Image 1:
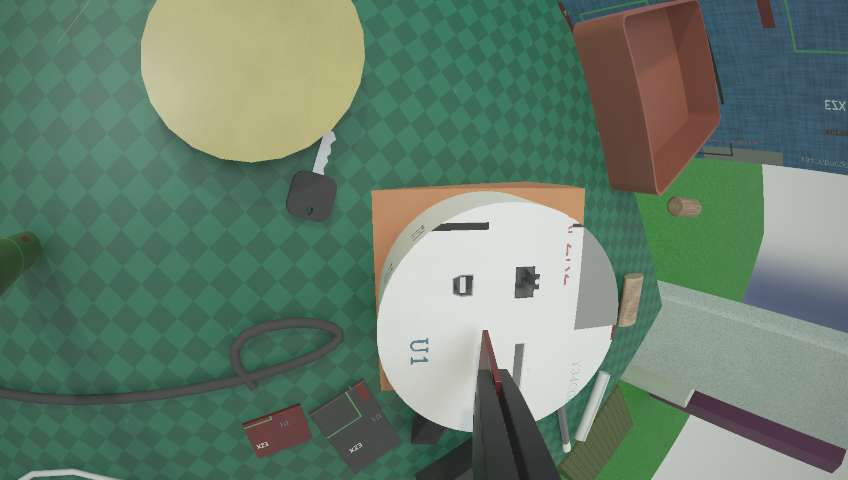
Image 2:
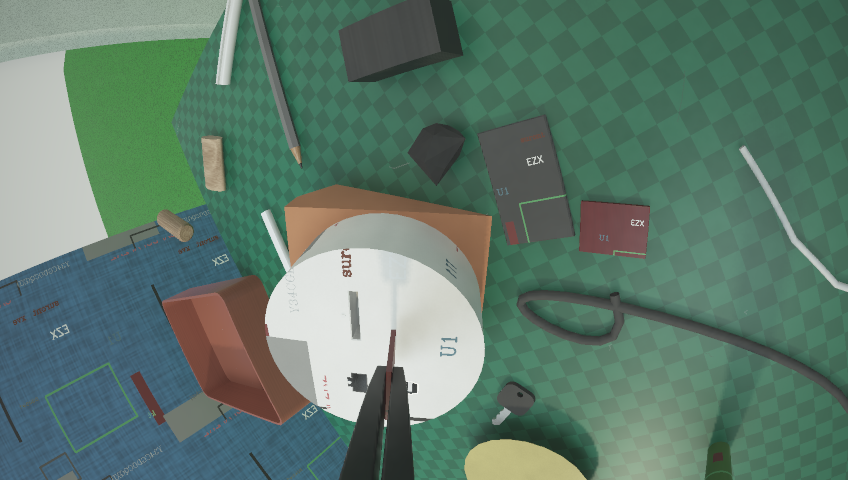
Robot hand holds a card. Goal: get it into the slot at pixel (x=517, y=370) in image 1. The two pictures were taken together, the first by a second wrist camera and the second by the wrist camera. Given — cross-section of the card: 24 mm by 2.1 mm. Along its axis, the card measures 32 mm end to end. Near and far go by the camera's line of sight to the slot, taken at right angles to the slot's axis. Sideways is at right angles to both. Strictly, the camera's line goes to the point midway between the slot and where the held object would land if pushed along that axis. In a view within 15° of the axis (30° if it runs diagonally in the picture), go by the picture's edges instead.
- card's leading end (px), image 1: (482, 355)
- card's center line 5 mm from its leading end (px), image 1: (483, 362)
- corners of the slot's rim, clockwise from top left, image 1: (515, 344), (524, 343), (519, 394), (510, 395)
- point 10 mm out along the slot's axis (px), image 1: (524, 382)
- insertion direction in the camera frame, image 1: [-0.06, -0.21, 0.98]
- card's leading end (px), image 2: (392, 352)
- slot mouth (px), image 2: (354, 316)
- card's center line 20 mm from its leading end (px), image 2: (390, 378)
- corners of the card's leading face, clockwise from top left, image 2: (391, 329), (396, 329), (394, 374), (389, 374)
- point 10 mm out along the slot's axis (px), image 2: (349, 329)
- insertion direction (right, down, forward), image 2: [0.10, -0.38, 0.92]
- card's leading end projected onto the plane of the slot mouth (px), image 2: (394, 343)
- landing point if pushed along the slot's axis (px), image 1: (478, 347)
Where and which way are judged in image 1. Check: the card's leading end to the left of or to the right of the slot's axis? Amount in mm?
10 mm left
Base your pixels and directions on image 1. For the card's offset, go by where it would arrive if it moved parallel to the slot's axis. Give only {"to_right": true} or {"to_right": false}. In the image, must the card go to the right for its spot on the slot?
{"to_right": true}
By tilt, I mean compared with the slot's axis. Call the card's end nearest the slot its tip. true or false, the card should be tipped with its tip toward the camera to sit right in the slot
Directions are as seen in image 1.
false
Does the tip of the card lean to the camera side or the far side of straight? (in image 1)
It leans to the camera side, by 3°.
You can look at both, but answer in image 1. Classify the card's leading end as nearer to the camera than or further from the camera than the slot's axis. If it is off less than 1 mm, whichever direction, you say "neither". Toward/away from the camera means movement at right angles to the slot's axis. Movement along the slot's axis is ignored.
nearer
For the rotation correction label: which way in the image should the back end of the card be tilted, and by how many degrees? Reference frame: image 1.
Right, 7°
